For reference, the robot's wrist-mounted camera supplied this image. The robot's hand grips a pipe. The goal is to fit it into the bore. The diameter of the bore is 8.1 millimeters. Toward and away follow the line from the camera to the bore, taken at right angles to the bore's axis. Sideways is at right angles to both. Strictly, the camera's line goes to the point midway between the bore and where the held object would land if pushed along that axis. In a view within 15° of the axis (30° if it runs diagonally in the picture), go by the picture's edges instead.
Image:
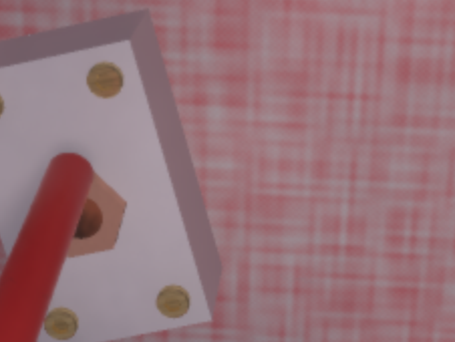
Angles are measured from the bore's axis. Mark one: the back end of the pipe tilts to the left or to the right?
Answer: right

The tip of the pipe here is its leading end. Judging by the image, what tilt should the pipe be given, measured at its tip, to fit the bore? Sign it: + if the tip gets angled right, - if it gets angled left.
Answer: 3.9°

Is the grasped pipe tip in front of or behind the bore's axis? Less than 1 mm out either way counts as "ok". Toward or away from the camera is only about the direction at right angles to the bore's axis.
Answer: in front

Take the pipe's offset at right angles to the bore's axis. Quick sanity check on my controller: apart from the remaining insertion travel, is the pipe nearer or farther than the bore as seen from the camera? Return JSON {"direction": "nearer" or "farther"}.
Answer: {"direction": "nearer"}

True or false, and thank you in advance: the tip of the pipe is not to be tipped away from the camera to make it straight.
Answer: False

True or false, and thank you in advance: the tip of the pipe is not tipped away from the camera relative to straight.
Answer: True
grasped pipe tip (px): (70, 173)
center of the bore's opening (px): (78, 217)
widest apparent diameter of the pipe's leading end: 47 px
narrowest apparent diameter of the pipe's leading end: 40 px
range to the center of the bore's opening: 20.4 cm
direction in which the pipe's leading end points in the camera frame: [-0.01, -0.47, 0.88]
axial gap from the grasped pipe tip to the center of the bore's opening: 1.8 mm
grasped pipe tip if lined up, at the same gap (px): (76, 221)
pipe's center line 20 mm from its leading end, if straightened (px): (42, 222)
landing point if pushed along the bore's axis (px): (72, 169)
